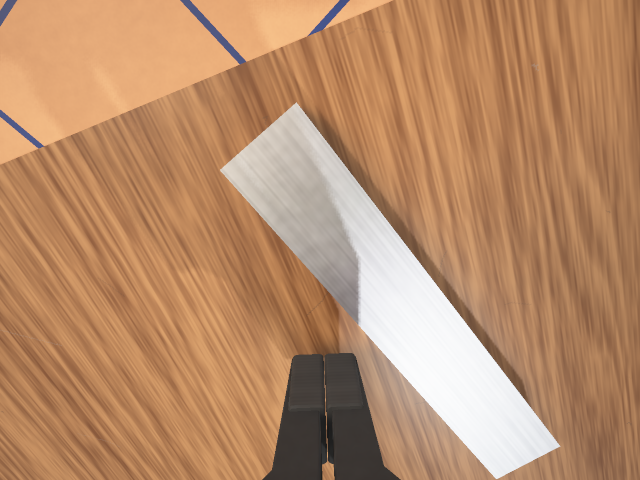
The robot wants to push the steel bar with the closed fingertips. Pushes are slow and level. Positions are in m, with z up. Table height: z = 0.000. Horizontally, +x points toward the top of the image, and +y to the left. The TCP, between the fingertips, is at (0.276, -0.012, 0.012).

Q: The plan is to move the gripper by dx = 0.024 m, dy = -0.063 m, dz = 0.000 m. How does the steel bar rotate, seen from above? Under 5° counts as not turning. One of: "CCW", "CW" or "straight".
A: CCW
